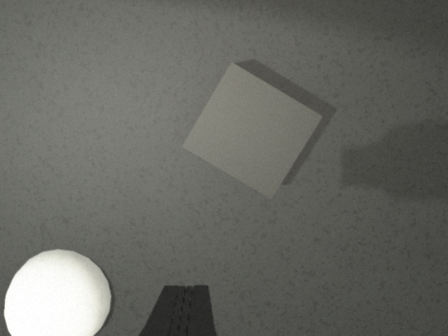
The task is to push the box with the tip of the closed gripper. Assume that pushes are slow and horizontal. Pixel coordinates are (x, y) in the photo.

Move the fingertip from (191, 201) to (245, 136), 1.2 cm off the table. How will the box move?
It slides along with almost no turn.
